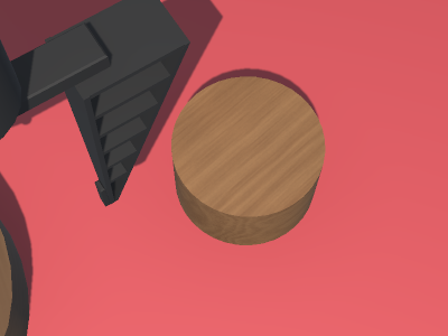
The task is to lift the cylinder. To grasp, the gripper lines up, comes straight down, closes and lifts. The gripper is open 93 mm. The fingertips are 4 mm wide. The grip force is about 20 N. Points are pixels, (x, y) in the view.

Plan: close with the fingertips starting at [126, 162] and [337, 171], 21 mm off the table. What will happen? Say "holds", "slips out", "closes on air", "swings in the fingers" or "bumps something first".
holds
